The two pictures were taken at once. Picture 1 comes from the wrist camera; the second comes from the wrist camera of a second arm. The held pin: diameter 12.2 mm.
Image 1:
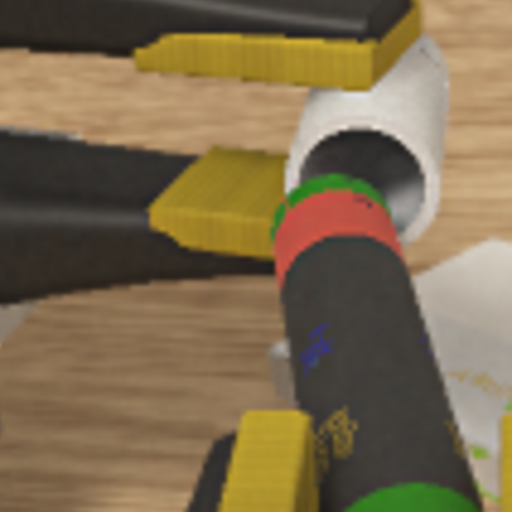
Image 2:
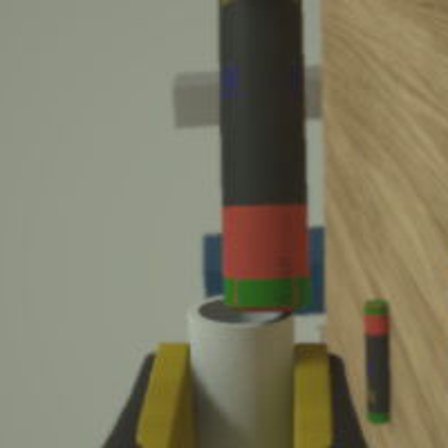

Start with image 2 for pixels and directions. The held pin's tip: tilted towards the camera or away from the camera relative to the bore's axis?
towards

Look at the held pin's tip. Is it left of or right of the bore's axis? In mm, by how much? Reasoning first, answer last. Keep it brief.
Tip at (267, 308), bore at (241, 309)
Gap along the axis ≈ 1.2 mm
Pushed straight in, it lands at (267, 316)
Its miss has a component of 25.8 px right
Scale that way ≈ 6.91 px/mm
Offset = 25.8 / 6.91 = 3.7 mm
=> 3.7 mm right

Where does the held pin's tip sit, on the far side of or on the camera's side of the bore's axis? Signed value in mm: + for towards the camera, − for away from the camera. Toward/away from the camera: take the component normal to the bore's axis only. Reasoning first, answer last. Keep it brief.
Image 2: tip at (267, 308), bore at (241, 309)
Image 1: tip at (331, 227), bore at (361, 187)
Let g be the gap along the axis, d the offset away from image 2's camera, and s the offset to the right in image 2
s ≈ 3.7 mm
In image 2 it looks 0.1 mm out along the axis: 0.95 g + 0.31 d - 0.01 s = 0.1
In image 1 it looks -2.2 mm across the axis (right is positive): 0.96 d + 0.26 s = -2.2
Solving: g = 1.2 mm, d = -3.3 mm
=> +3.3

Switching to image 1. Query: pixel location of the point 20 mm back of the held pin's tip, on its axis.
(353, 321)

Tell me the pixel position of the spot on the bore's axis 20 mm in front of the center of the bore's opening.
(343, 283)

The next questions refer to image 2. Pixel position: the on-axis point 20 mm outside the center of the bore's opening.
(239, 173)

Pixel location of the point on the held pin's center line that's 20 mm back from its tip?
(263, 167)

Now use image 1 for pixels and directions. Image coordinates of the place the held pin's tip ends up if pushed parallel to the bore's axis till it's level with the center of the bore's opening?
(332, 222)
